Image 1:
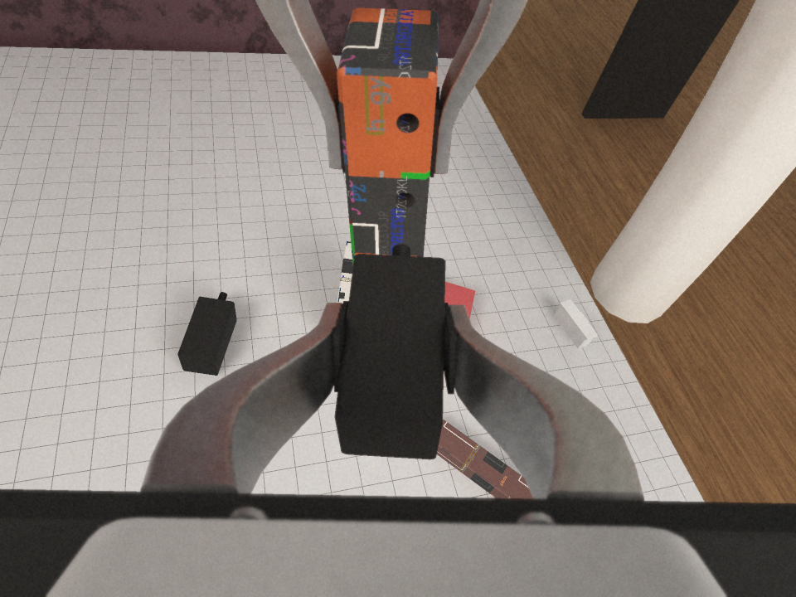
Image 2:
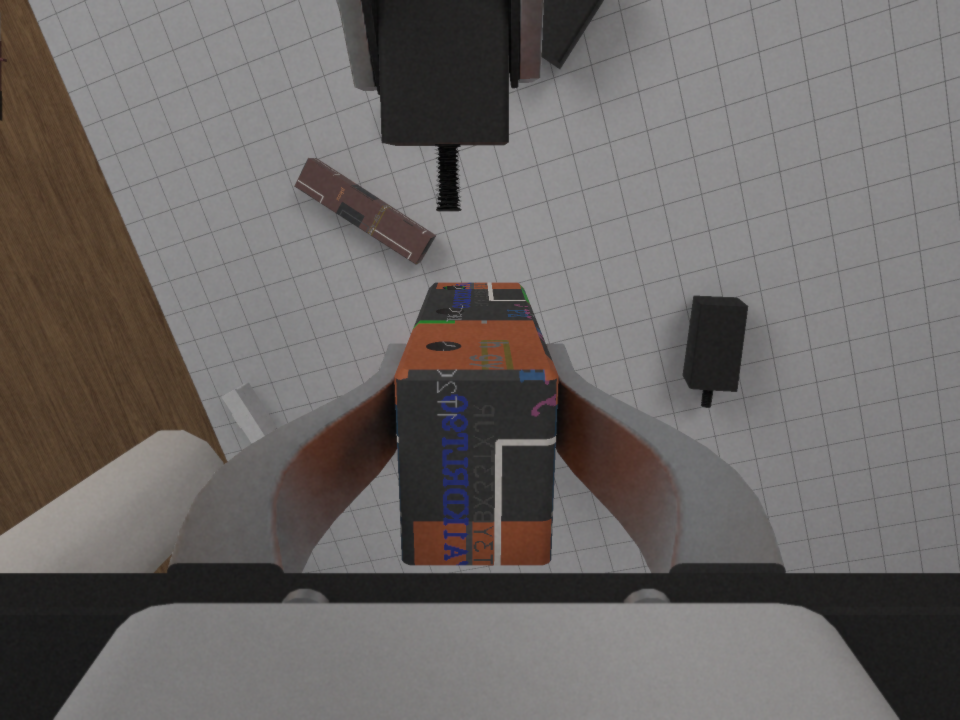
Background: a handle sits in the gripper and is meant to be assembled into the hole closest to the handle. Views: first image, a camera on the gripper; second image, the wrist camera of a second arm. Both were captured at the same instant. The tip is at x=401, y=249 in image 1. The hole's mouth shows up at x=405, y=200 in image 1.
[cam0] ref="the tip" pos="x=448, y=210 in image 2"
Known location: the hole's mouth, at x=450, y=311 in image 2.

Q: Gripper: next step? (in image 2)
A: It's lined up and straight, so guide it straight in.
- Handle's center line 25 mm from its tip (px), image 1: x=397, y=313
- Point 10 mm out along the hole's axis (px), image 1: x=403, y=220
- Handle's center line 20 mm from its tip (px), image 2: x=447, y=116
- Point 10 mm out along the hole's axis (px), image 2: x=449, y=269
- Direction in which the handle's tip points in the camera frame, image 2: [0.00, 0.96, 0.29]
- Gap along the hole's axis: 23.3 mm
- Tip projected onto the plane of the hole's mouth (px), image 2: x=450, y=311
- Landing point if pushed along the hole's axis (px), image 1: x=405, y=199

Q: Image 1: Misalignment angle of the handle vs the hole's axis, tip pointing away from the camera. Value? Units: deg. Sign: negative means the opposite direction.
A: 0
